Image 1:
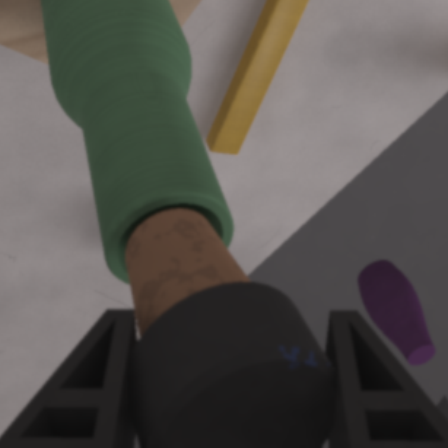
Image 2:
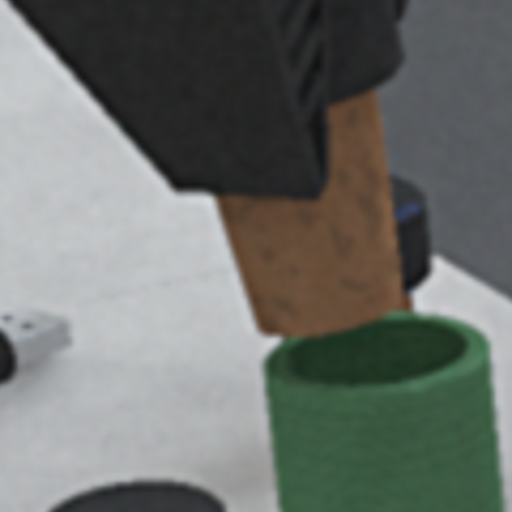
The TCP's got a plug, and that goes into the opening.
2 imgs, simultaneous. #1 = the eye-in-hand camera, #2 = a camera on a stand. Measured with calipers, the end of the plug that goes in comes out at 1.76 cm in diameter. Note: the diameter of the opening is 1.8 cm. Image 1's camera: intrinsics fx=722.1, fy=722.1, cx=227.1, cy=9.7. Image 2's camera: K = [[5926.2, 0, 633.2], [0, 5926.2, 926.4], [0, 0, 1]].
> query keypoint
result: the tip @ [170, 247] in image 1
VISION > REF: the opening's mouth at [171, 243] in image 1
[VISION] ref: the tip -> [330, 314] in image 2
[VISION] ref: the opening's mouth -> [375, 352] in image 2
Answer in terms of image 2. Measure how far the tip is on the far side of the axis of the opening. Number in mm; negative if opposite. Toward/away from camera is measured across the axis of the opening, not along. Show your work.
Image 2: tip at [330, 314], opening at [375, 352]
Image 1: tip at [170, 247], opening at [171, 243]
Let g be the gap along the axis, d the offset away from image 2's camera, and s the offset to the right in image 2
s ≈ -4.0 mm
In image 2 it looks 4.1 mm out along the axis: 0.93 g + 0.36 d = 4.1
In image 1 it looks -0.3 mm across the axis (right is positive): 0.98 d + 0.2 s = -0.3
Solving: g = 4.2 mm, d = 0.5 mm
So: 0.5
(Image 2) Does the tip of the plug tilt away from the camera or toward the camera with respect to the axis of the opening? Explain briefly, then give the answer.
Tip at [330, 314]
10 mm back along its center line: [307, 214]
If it were straight, that would be at [319, 216]
The difference has a component of 4.0 px away from the camera
At about 3.54 px/mm, that's 4.0 / 3.54 = 1.1 mm
Its back end leans asin(1.1 / 10) = 6° that way, so its tip points toward the camera
So: Toward
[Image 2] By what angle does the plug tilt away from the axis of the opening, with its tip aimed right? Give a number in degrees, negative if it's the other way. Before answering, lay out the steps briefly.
Tip at [330, 314]
10 mm back along its center line: [307, 214]
If it were straight, that would be at [319, 216]
The difference has a component of 11.4 px left
At about 10.48 px/mm, that's 11.4 / 10.48 = 1.1 mm
Its back end leans asin(1.1 / 10) = 6° that way, so its tip points right
So: 6
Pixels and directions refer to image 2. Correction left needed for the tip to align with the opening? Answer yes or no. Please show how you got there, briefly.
Tip at [330, 314], opening at [375, 352]
Gap along the axis ≈ 4.2 mm
Pushed straight in, it lands at [334, 354]
Its miss has a component of 41.4 px left
Scale that way ≈ 10.37 px/mm
Offset = 41.4 / 10.37 = 4.0 mm
So: No
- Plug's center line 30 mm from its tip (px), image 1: [235, 403]
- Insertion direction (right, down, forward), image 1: [-0.28, -0.48, 0.83]
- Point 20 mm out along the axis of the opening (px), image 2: [355, 155]
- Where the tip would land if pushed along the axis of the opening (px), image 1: [164, 228]
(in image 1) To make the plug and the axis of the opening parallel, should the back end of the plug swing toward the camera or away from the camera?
Away
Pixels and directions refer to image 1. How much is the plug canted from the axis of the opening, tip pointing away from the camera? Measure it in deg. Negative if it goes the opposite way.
8
